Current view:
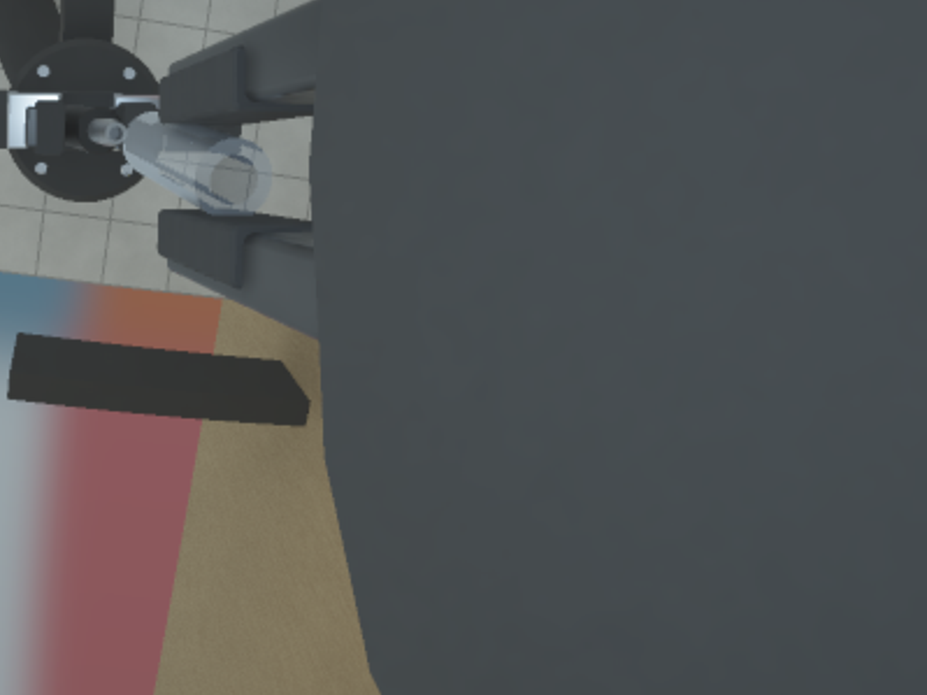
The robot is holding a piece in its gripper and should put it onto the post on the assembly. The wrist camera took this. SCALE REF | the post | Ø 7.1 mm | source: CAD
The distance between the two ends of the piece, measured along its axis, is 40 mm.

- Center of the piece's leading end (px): (153, 143)
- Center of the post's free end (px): (116, 133)
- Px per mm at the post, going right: 3.9
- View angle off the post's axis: 13°
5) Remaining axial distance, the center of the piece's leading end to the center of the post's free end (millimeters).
Hard to tell from nearly end-on: probably 49 to 72 mm. A look from the side would settle it.
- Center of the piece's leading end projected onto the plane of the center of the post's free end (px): (98, 133)
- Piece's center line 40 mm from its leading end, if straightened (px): (225, 156)
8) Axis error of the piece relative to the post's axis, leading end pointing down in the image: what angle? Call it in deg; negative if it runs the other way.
-5
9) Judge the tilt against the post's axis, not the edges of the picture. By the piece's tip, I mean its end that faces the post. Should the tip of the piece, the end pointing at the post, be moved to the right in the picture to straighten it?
Yes
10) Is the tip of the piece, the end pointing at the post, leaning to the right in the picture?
No
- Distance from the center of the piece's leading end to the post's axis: 4.6 mm
